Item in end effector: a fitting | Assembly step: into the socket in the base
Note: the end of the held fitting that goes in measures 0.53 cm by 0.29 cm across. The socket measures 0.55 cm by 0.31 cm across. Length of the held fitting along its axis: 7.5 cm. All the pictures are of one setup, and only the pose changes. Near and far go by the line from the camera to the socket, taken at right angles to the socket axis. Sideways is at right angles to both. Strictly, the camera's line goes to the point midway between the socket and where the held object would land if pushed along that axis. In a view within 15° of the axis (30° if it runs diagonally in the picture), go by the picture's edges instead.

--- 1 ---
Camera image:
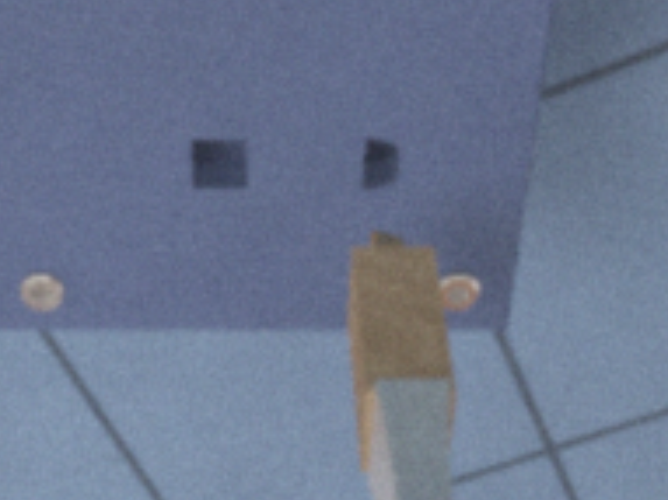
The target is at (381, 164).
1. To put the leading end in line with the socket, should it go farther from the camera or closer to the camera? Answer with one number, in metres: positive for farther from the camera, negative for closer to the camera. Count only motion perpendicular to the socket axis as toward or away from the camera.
-0.0031
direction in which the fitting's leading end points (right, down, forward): [0.00, -0.69, 0.72]
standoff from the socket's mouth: 0.0092 m

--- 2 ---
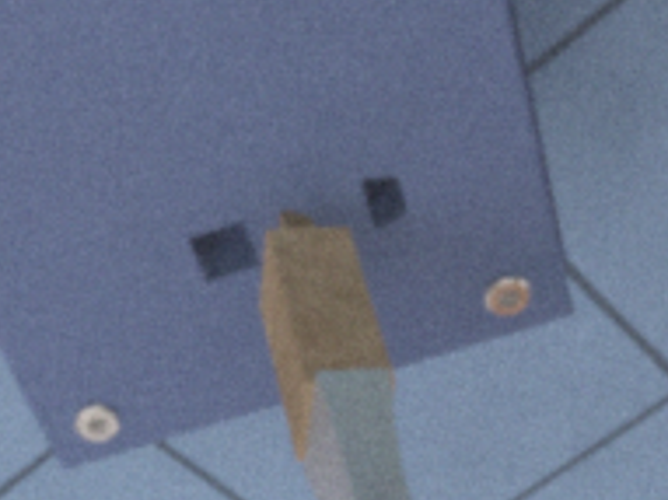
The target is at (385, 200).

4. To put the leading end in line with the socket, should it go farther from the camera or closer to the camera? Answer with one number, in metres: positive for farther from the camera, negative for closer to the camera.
-0.0007
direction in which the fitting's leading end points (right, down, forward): [-0.13, -0.72, 0.68]
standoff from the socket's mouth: 0.0002 m

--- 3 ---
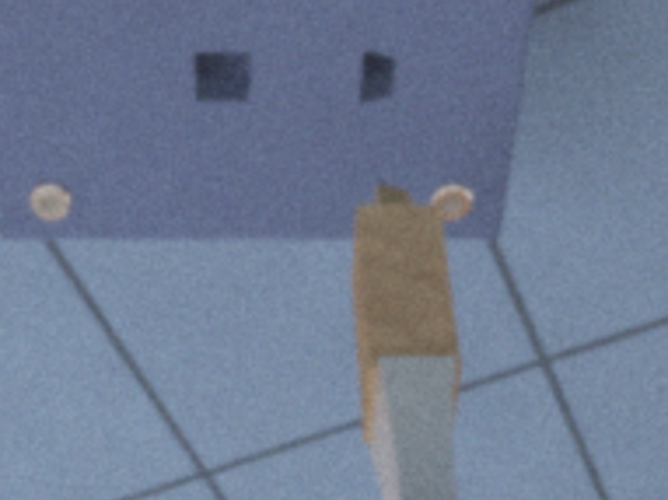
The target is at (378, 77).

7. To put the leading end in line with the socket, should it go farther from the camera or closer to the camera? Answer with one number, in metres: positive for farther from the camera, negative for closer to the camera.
0.0000
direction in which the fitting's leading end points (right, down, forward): [0.00, -0.76, 0.65]
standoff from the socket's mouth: 0.0197 m

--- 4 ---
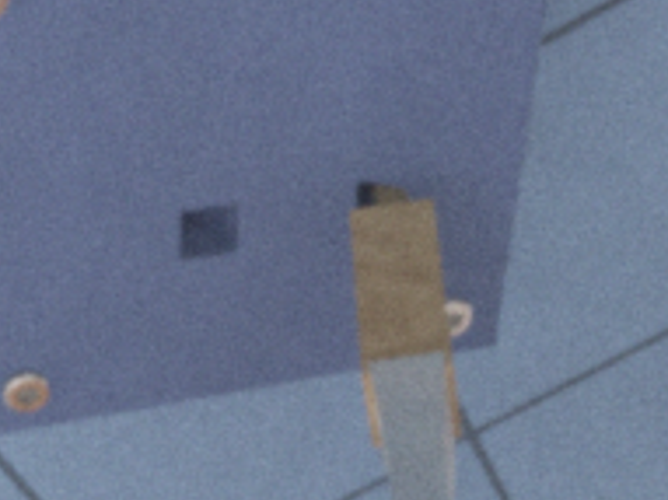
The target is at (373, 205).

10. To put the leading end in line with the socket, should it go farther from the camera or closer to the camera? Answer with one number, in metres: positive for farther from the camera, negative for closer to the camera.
-0.0007
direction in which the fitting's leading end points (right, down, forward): [0.00, -0.76, 0.65]
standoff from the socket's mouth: 0.0006 m

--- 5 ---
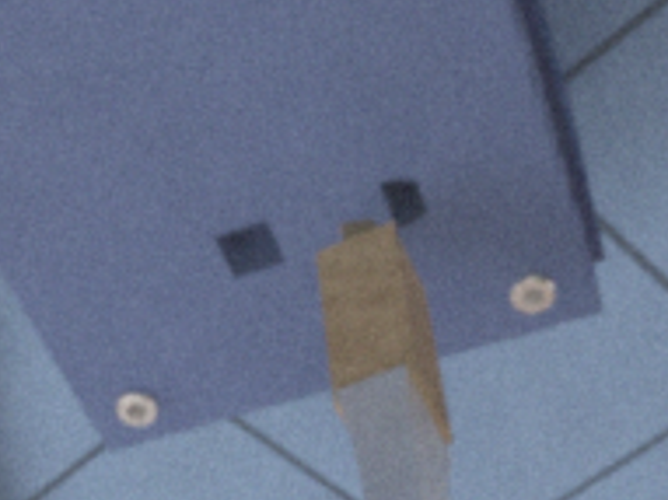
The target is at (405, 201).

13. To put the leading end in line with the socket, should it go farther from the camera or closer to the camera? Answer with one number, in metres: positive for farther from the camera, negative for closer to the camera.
-0.0007
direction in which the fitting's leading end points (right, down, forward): [-0.03, -0.71, 0.70]
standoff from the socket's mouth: 0.0037 m

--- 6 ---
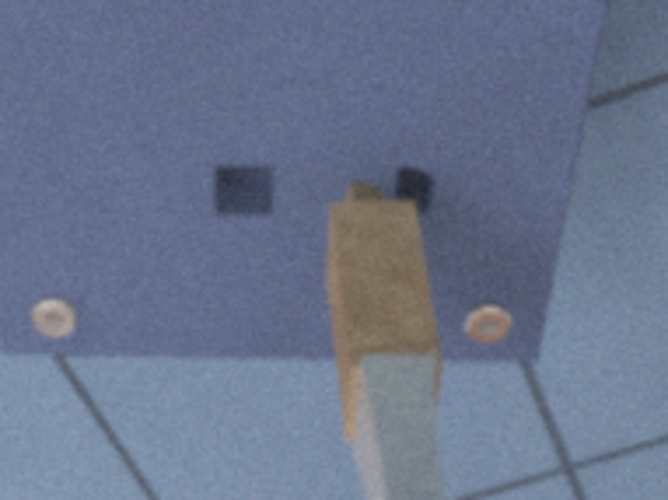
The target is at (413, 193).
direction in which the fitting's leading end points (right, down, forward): [-0.04, -0.76, 0.65]
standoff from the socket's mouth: 0.0009 m

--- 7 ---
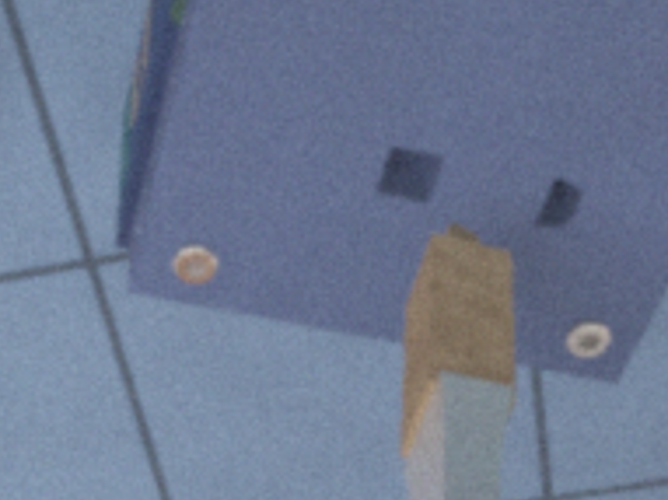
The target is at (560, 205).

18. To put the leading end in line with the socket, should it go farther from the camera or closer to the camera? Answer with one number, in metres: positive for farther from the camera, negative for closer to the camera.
+0.0054
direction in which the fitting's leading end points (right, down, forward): [0.10, -0.70, 0.71]
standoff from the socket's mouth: 0.0101 m

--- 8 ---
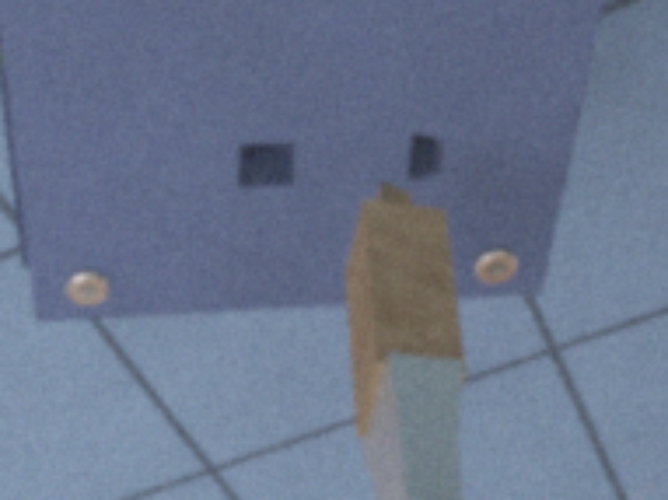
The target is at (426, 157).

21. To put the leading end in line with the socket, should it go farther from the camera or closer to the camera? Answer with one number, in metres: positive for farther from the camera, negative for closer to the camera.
+0.0045
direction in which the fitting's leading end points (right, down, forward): [0.00, -0.76, 0.65]
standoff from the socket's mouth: 0.0099 m
